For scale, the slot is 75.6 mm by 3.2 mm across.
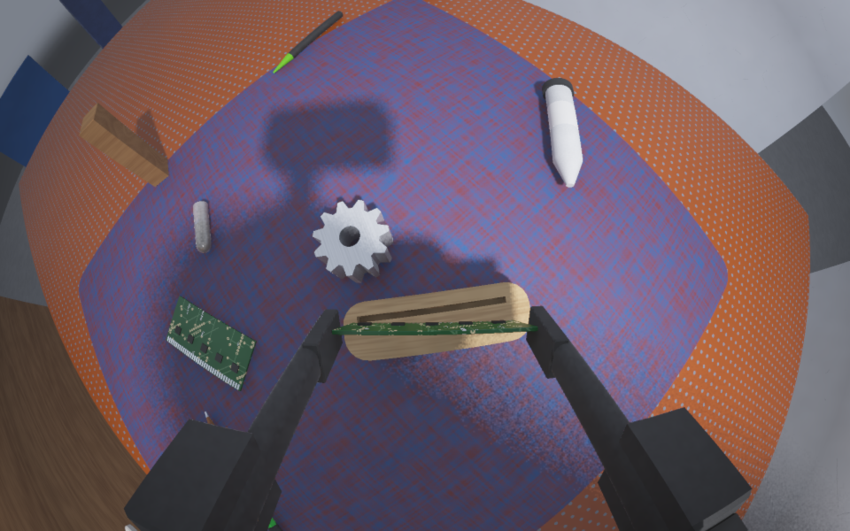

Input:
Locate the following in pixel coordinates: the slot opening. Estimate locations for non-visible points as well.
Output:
(431, 310)
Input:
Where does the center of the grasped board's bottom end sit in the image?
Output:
(433, 324)
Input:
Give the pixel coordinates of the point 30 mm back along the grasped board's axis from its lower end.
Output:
(435, 331)
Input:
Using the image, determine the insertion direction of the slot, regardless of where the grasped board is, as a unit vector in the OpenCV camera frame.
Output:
[0.02, 0.22, 0.97]
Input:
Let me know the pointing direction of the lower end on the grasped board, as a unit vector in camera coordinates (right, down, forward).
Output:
[0.00, 0.09, 1.00]
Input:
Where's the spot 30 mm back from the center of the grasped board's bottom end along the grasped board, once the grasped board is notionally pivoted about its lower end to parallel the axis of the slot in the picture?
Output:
(434, 320)
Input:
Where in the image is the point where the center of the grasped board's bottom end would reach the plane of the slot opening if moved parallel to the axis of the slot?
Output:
(433, 325)
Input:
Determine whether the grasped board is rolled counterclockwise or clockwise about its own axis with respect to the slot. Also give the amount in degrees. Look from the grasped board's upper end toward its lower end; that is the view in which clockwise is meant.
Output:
clockwise, 7°
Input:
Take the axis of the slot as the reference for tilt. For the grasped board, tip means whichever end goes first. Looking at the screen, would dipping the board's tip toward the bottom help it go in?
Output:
Yes
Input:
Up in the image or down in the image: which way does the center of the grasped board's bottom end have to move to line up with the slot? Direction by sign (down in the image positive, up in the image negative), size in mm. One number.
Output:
-7.3
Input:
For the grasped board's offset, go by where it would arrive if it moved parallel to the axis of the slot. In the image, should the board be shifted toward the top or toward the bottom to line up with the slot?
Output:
Toward the top
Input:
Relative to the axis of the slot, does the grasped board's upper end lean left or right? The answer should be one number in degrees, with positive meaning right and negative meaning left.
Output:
1
